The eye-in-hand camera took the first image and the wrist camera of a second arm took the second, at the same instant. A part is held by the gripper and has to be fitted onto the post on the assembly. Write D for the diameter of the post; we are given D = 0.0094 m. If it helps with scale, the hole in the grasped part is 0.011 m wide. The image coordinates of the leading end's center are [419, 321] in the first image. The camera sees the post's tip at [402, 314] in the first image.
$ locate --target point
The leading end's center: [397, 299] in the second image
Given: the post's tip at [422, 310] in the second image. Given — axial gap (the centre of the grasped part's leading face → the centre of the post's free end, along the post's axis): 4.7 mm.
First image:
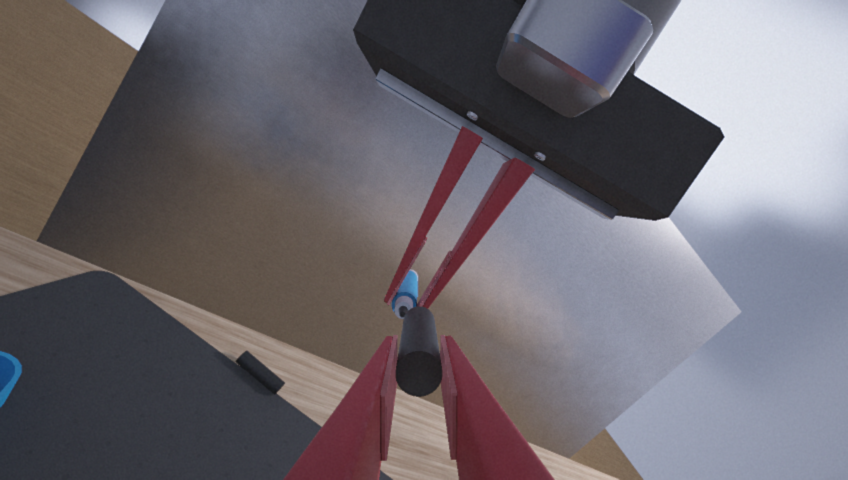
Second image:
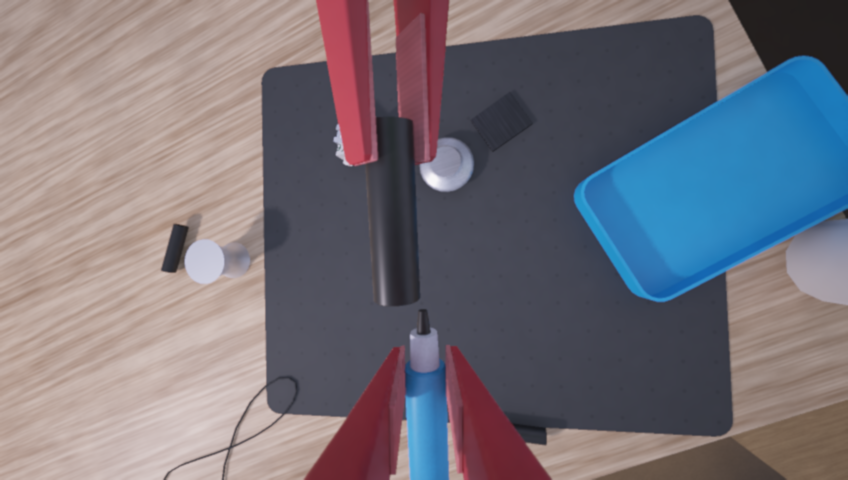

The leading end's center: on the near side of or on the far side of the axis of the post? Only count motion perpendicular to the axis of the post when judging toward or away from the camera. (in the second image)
near side
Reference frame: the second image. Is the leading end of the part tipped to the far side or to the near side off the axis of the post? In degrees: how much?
0 deg
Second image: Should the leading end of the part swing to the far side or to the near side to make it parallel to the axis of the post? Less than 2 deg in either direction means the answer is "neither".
neither
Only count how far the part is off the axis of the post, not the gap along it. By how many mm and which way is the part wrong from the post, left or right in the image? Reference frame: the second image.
7.7 mm left
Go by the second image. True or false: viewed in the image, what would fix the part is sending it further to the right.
True
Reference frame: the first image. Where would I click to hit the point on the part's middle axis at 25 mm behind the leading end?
[419, 341]
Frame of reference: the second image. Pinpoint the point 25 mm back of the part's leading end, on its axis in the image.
[392, 216]
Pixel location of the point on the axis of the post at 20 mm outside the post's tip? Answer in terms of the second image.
[420, 247]
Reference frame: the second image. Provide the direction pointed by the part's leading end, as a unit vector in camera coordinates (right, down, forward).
[0.04, 0.99, 0.15]
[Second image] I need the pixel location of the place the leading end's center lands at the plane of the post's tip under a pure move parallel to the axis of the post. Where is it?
[397, 314]
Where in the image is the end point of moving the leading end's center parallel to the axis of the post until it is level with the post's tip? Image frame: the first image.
[419, 318]
